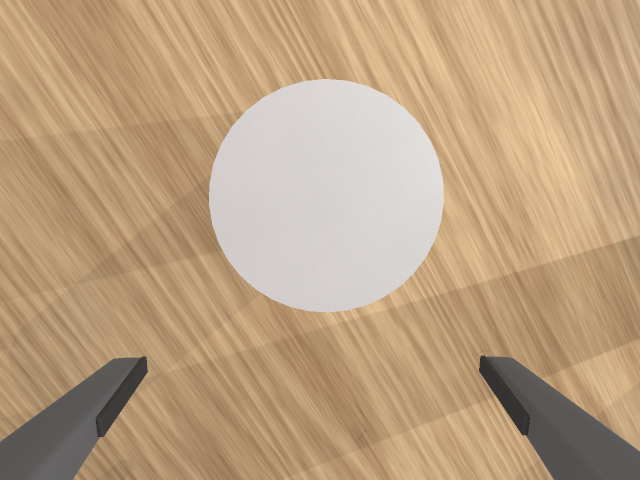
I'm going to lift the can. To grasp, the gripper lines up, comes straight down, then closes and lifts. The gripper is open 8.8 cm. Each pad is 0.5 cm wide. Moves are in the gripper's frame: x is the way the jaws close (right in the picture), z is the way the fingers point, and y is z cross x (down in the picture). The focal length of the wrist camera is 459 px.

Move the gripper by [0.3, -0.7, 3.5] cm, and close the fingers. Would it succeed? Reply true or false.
false

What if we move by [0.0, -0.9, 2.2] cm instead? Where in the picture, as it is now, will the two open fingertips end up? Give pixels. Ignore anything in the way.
[172, 300] and [458, 300]

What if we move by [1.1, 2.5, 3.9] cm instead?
[222, 373] and [466, 372]
